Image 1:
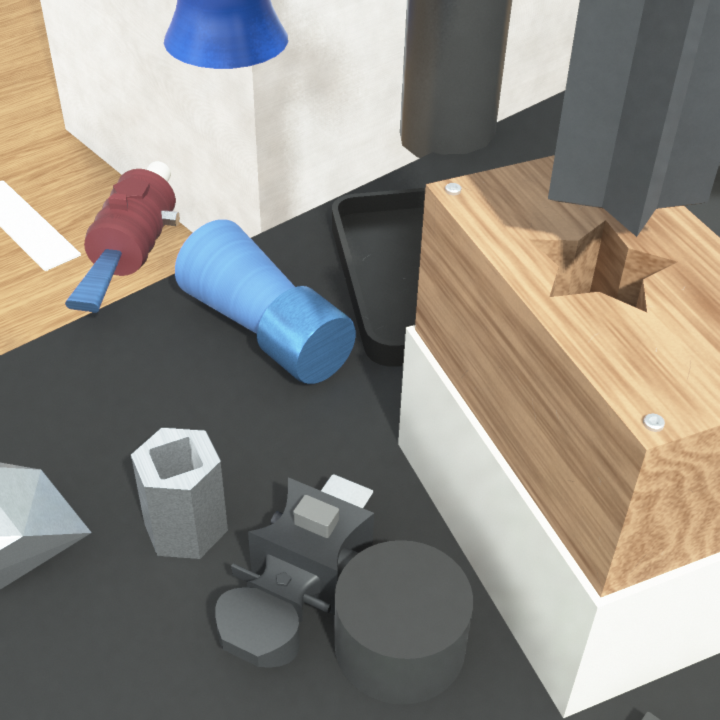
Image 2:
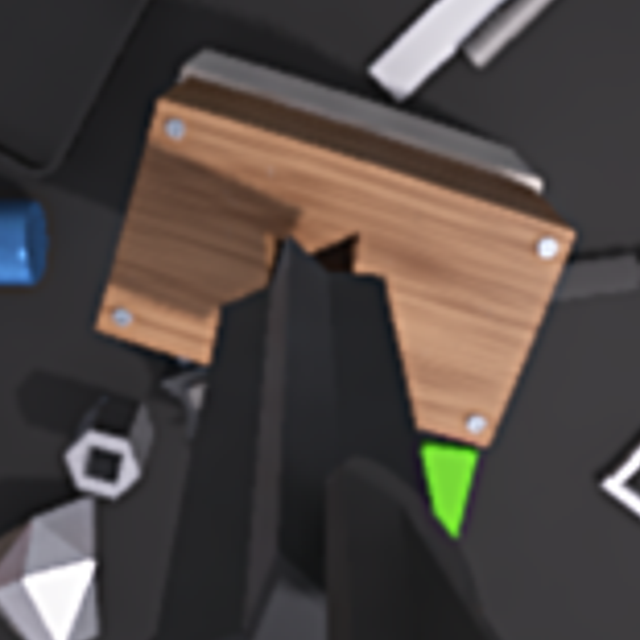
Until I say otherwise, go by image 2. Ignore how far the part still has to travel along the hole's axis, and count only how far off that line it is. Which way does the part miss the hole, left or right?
left

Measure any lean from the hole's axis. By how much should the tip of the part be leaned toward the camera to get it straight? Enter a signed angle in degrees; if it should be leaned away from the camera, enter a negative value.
-2°

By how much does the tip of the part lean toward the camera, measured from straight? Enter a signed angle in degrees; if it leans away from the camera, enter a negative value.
2°

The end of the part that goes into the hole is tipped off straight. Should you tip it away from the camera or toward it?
away

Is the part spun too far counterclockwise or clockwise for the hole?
Clockwise

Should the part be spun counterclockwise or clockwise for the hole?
Counterclockwise

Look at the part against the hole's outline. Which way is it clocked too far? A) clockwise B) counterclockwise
A

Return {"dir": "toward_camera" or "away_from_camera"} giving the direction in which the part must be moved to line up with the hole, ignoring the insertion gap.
{"dir": "away_from_camera"}

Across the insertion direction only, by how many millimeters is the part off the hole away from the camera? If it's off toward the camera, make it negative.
-3 mm

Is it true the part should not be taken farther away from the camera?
No
